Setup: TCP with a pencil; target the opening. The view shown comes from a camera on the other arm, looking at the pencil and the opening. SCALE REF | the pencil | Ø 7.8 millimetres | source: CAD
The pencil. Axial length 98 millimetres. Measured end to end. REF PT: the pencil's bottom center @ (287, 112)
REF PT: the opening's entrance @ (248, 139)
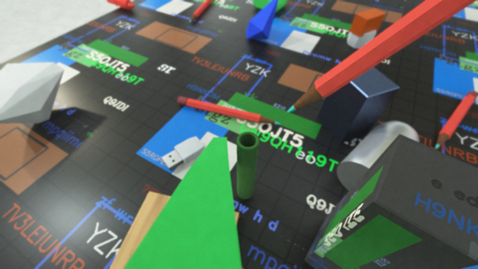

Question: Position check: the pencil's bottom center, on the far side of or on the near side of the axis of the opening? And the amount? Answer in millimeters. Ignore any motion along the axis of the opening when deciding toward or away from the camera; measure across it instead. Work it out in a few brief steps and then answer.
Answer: Bottom at (287, 112), opening at (248, 139)
Gap along the axis ≈ 18.5 mm
Pushed straight in, it lands at (281, 137)
Its miss has a component of 7.7 px to the far side
Scale that way ≈ 1.53 px/mm
Offset = 7.7 / 1.53 = 5.0 mm
So: Far side, 5.0 mm
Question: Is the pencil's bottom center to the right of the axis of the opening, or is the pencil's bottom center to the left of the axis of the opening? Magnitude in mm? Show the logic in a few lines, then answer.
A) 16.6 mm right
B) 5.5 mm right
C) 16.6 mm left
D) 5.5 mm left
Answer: Bottom at (287, 112), opening at (248, 139)
Gap along the axis ≈ 18.5 mm
Pushed straight in, it lands at (281, 137)
Its miss has a component of 32.8 px right
Scale that way ≈ 1.97 px/mm
Offset = 32.8 / 1.97 = 16.6 mm
So: A
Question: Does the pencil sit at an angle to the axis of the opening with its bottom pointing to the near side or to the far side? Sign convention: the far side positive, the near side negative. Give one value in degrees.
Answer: 1
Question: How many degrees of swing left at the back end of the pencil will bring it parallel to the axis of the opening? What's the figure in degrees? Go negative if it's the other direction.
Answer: 35
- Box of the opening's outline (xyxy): [240, 133, 256, 146]
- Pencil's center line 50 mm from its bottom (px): (409, 28)
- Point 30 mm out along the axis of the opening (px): (250, 95)
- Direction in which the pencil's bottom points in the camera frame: [-0.56, 0.42, 0.71]
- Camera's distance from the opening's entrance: 11.6 cm
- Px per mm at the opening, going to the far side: 1.6
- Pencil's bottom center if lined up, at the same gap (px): (249, 114)
